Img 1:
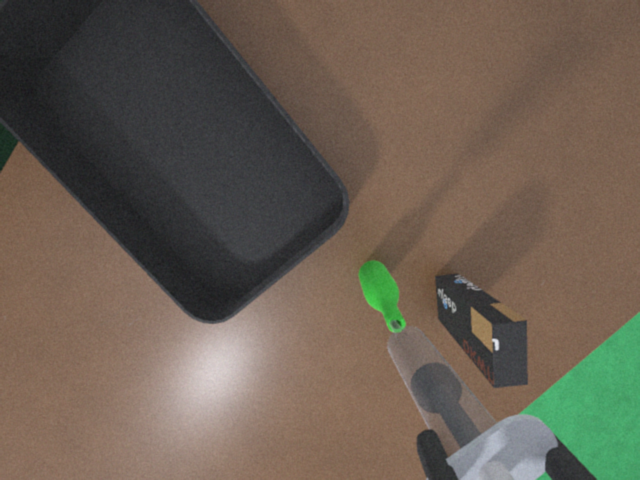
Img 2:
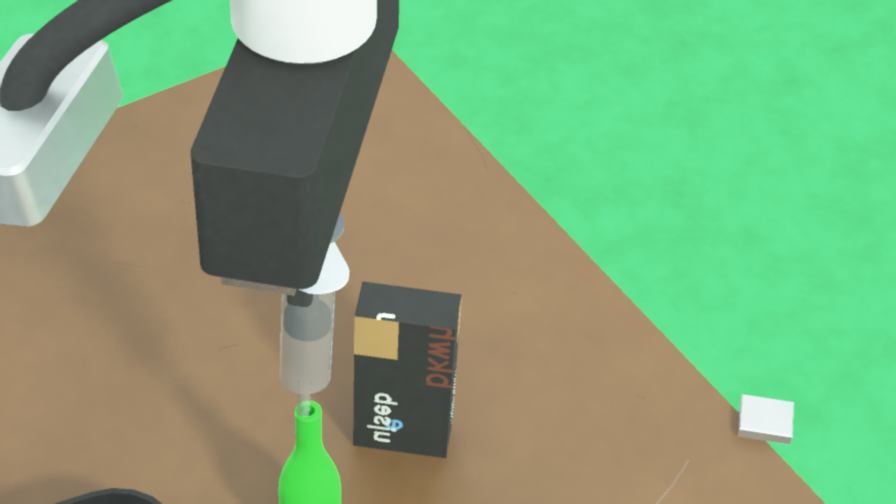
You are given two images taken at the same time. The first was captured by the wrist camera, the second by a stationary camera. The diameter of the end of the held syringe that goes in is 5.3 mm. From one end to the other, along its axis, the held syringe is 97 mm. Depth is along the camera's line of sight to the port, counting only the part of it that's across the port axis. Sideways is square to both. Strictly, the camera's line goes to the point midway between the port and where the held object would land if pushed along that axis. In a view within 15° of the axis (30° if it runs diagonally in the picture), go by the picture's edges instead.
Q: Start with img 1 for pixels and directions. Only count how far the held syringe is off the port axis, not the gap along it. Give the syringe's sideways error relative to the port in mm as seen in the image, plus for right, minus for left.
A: -1.6 mm
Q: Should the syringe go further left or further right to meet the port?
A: right
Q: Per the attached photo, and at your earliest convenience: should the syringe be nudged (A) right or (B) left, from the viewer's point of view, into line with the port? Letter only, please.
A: A
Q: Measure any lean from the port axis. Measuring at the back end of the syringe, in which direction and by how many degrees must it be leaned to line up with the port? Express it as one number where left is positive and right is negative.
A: +5.3°
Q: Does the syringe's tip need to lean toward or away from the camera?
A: It needs to lean away from the camera.
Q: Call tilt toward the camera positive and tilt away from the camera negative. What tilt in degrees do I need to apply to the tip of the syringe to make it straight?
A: -3.0°
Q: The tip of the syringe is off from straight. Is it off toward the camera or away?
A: toward
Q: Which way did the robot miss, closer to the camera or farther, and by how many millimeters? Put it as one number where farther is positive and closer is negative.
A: -2.0 mm
